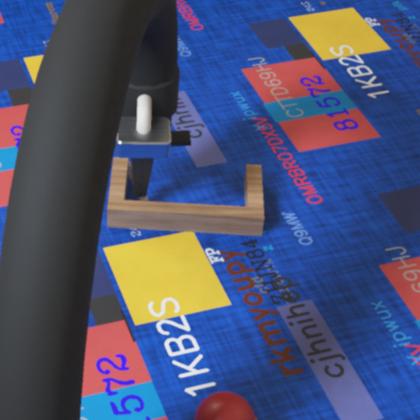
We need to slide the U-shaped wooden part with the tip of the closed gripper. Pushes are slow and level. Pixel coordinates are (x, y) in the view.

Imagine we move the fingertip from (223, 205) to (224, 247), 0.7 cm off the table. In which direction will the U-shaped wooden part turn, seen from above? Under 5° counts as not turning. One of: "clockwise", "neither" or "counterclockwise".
clockwise
